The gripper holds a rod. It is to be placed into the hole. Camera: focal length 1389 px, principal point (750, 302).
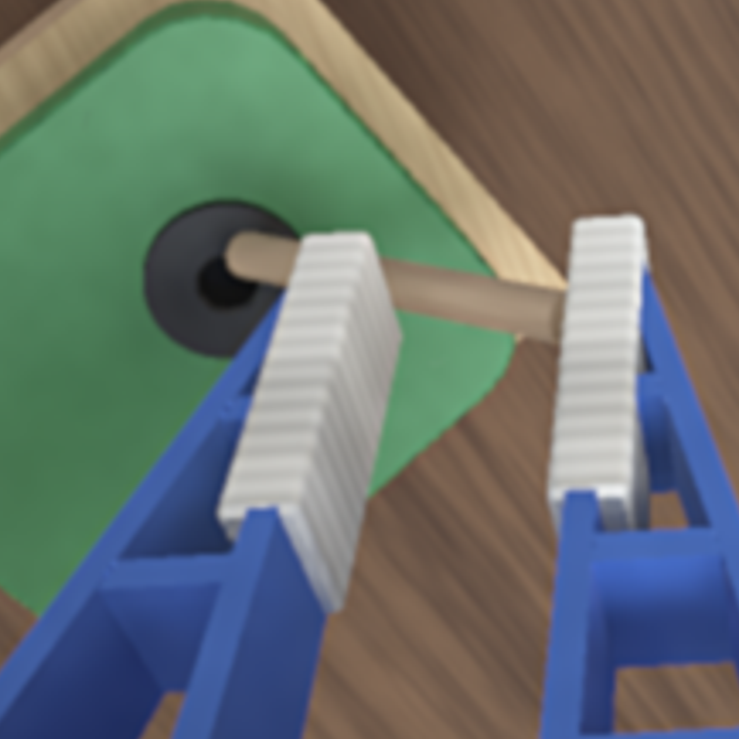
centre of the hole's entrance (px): (229, 283)
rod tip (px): (246, 254)
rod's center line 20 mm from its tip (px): (386, 282)
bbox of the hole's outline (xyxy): [199, 256, 258, 310]
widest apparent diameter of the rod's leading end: 44 px
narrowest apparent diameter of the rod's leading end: 38 px
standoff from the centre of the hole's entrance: 1 mm
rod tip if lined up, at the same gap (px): (229, 287)
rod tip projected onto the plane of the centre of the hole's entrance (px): (246, 251)
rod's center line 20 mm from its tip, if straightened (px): (257, 315)

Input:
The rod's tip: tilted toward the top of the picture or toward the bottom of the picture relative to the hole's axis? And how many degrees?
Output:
2° down

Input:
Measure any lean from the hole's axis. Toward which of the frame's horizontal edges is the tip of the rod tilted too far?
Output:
Toward the bottom edge

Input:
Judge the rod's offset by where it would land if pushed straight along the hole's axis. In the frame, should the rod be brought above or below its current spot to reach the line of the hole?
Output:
Below

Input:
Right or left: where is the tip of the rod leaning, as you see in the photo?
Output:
left

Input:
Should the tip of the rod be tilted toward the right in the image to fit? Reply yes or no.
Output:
yes
